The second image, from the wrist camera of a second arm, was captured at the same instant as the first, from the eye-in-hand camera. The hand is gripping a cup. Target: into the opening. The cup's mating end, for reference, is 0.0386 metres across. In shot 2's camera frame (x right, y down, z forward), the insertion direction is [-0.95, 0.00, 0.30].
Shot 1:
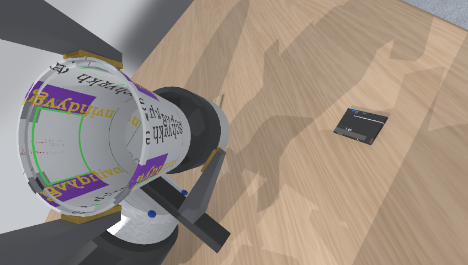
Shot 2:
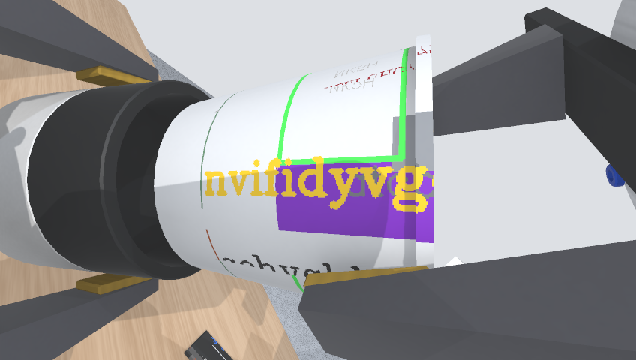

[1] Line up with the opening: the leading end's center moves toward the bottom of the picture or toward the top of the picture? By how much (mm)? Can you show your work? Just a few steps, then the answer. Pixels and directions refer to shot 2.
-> Leading end at [218, 184], opening at [191, 179]
Gap along the axis ≈ 10.6 mm
Pushed straight in, it lands at [181, 184]
Its miss has a component of 4.4 px toward the bottom of the picture
Scale that way ≈ 3.96 px/mm
Offset = 4.4 / 3.96 = 1.1 mm
So: 1.1 mm up

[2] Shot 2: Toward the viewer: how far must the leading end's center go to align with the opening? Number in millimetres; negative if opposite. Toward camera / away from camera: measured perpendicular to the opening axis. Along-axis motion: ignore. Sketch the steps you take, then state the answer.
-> Shot 2: leading end at [218, 184], opening at [191, 179]
Shot 1: leading end at [156, 136], opening at [168, 130]
Let g be the gap along the axis, d the offset away from shot 2's camera, and s the offset downward in shot 2
s ≈ 1.1 mm
In shot 2 it looks 6.0 mm out along the axis: 0.78 g + 0.63 d = 6.0
In shot 1 it looks 3.7 mm across the axis (down is positive): -0.86 d + 0.52 s = 3.7
Solving: g = 10.6 mm, d = -3.6 mm
So: -3.6

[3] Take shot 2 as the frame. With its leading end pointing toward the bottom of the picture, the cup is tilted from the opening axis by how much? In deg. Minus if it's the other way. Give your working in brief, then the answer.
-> Leading end at [218, 184]
30 mm back along its center line: [341, 184]
If it were straight, that would be at [342, 185]
The difference has a component of 1.1 px toward the top of the picture
At about 4.79 px/mm, that's 1.1 / 4.79 = 0.2 mm
Its tail end leans asin(0.2 / 30) = 0° that way
So: 0

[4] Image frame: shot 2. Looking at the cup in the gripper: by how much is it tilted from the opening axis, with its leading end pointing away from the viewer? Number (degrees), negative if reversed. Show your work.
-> Leading end at [218, 184]
30 mm back along its center line: [341, 184]
If it were straight, that would be at [342, 185]
The difference has a component of 0.5 px toward the viewer
At about 1.1 px/mm, that's 0.5 / 1.1 = 0.5 mm
Its tail end leans asin(0.5 / 30) = 1° that way, so its leading end points away from the viewer
So: 1
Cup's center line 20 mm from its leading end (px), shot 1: [131, 136]
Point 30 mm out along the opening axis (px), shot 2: [300, 179]
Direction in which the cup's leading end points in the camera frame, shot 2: [-0.95, 0.01, 0.31]
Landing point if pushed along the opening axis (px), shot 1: [166, 136]

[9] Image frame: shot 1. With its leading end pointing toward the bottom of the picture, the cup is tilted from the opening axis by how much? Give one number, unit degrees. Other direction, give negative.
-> 0
